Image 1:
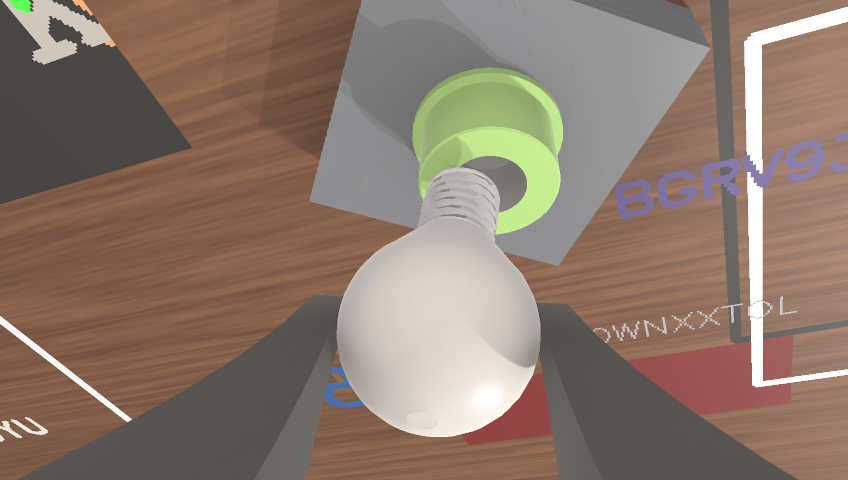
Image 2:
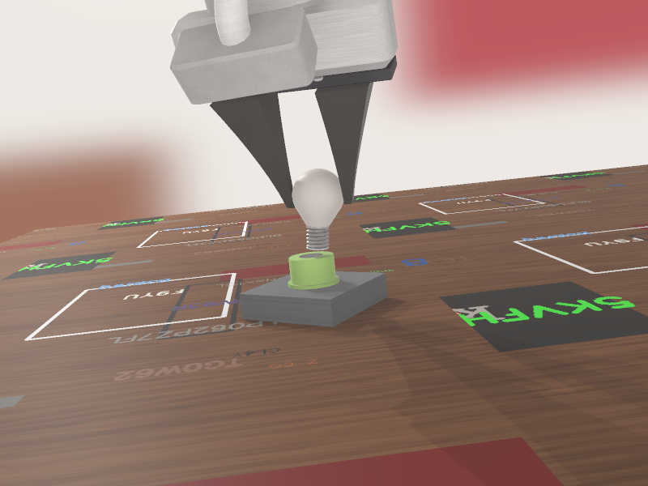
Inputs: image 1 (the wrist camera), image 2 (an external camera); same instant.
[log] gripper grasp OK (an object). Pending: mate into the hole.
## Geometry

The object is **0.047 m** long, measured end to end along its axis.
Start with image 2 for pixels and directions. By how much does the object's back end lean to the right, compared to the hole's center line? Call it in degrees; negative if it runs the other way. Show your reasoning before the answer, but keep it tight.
Leading end at (317, 248)
30 mm back along its center line: (318, 198)
If it were straight, that would be at (312, 198)
The difference has a component of 5.7 px to the right
At about 1.71 px/mm, that's 5.7 / 1.71 = 3.3 mm
Its back end leans asin(3.3 / 30) = 6° that way, so its leading end points to the left
=> 6

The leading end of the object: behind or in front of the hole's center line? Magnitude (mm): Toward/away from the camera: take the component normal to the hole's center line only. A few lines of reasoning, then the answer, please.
Image 2: leading end at (317, 248), hole at (311, 255)
Image 1: leading end at (463, 194), hole at (488, 186)
Let g be the gap along the axis, d the offset away from image 2's camera, and s the offset to the right in image 2
s ≈ 4.3 mm
In image 2 it looks 3.9 mm out along the axis: 0.98 g + 0.17 d = 3.9
In image 1 it looks 1.4 mm out along the axis: 0.65 g + 0.75 d + 0.15 s = 1.4
Solving: g = 4.5 mm, d = -2.9 mm
=> In front, 2.9 mm

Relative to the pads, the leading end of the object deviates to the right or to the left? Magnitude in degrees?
Left, 7°

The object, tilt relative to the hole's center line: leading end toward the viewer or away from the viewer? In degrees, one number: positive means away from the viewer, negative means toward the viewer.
2
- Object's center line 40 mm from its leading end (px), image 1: (430, 376)
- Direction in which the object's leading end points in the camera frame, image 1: [0.16, -0.70, 0.70]
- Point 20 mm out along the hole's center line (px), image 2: (307, 222)
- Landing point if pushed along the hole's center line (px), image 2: (318, 255)
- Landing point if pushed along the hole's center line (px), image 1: (463, 179)
